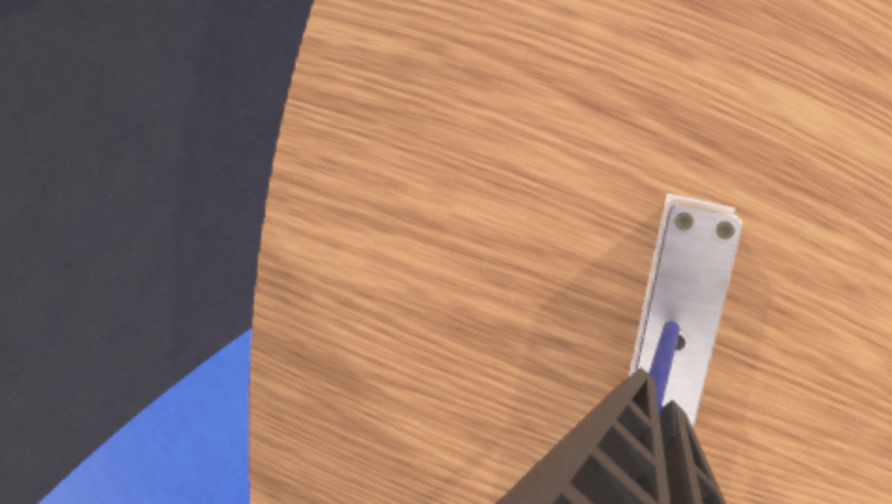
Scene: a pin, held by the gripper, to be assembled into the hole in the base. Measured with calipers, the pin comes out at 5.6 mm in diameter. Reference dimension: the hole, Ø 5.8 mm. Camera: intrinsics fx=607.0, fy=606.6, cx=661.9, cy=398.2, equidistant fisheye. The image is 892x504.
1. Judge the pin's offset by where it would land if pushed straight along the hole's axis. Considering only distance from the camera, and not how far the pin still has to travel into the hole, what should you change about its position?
Move it farther from the camera
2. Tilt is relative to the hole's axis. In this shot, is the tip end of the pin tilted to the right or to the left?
It's tilted to the right.
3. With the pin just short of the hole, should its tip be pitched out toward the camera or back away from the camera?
Back away from the camera
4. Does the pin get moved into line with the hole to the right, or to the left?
right
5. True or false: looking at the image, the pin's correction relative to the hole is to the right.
True
